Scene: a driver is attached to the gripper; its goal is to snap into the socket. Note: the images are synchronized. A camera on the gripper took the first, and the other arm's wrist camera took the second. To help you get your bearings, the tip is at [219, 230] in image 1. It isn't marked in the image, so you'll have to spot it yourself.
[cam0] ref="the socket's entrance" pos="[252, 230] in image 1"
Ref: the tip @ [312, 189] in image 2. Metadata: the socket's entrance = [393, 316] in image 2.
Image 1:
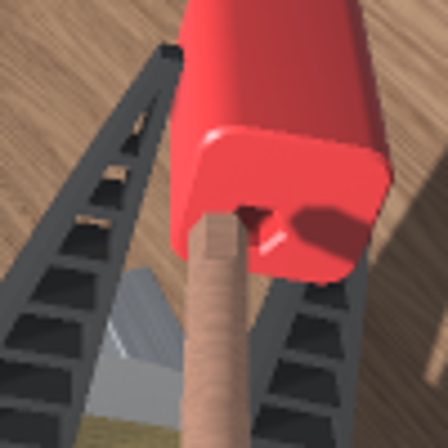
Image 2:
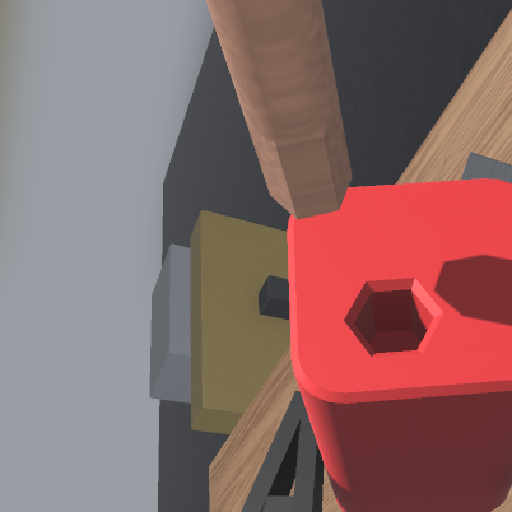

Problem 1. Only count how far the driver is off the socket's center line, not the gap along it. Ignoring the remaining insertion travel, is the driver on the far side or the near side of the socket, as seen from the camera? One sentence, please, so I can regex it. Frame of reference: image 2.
It is on the far side.
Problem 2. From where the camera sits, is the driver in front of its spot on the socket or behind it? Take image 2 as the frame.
behind
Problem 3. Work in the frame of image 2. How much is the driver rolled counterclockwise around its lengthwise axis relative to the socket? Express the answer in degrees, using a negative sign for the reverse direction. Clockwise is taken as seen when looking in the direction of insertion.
8.7
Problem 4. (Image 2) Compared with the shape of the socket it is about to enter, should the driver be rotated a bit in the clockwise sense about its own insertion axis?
Yes
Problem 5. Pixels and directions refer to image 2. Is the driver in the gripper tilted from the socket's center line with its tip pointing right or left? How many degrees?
2.3° right
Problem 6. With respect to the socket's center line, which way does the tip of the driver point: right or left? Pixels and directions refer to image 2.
Right
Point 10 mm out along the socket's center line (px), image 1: [255, 278]
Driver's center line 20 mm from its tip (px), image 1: [217, 337]
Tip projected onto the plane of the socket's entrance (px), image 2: [324, 256]
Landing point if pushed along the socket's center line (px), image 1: [217, 181]
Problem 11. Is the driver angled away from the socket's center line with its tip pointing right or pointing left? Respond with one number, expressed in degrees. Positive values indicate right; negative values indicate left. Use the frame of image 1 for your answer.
2.2
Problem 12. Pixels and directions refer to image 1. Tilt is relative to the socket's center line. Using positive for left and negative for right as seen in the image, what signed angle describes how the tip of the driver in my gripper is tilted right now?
-2.2°
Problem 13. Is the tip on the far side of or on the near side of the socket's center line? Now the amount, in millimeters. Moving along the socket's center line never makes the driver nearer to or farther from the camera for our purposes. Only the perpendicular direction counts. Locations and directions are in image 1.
9.1 mm to the near side
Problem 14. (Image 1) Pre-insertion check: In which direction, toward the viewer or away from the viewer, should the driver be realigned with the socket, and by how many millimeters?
Away from the viewer, 9.1 mm
